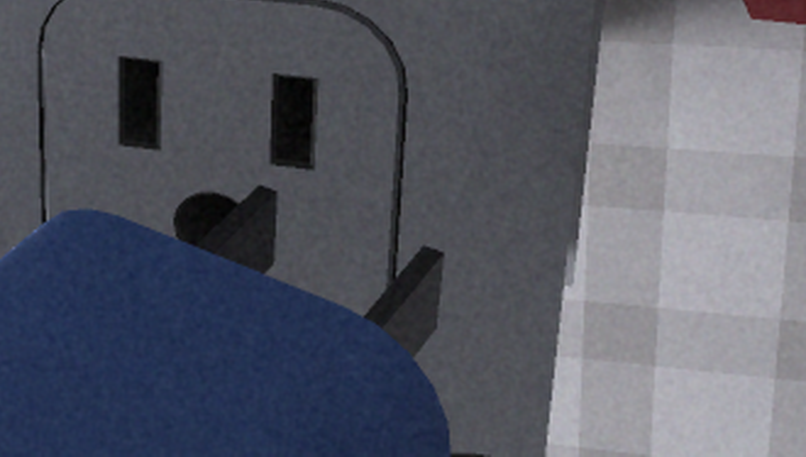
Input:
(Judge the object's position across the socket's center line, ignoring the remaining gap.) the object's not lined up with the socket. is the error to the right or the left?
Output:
to the right
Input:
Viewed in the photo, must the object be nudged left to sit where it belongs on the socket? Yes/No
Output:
Yes
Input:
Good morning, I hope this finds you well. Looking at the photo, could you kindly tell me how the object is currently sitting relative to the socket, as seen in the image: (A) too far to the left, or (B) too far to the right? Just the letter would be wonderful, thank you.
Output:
B
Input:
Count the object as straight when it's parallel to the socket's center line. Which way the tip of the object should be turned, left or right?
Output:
It should be turned to the left.
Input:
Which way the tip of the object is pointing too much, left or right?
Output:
It points too much to the right.
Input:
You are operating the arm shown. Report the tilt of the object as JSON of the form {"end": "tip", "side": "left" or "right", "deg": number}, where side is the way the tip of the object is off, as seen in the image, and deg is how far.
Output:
{"end": "tip", "side": "right", "deg": 19}
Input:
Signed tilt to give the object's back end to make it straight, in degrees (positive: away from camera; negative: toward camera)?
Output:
-5°
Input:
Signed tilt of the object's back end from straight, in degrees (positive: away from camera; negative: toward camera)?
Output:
+5°
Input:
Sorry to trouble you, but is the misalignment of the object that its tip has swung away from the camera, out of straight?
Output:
No
